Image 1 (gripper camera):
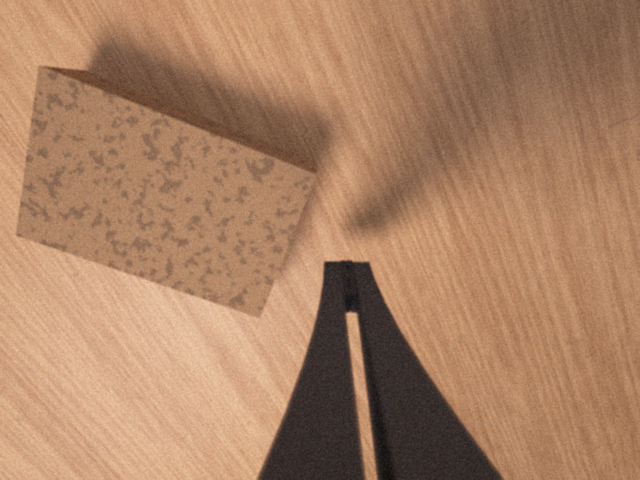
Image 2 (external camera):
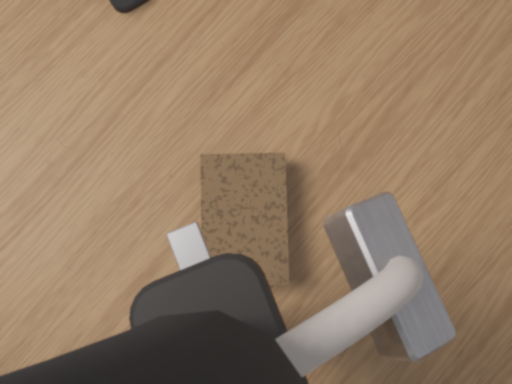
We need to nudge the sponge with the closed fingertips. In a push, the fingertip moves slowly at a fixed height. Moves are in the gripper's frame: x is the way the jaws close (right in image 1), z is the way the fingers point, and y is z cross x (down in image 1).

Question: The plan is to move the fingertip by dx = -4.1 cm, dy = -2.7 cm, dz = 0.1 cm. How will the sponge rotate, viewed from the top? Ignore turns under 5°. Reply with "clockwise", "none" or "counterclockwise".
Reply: counterclockwise

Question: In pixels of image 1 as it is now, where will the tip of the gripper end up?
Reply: (240, 199)

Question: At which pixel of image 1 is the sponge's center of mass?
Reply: (174, 197)
